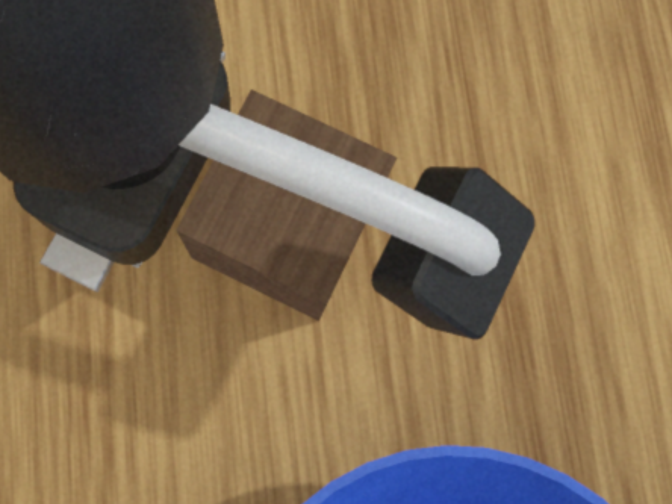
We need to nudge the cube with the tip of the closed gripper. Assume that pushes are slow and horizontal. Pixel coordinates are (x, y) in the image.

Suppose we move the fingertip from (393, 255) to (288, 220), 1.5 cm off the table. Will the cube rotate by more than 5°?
No
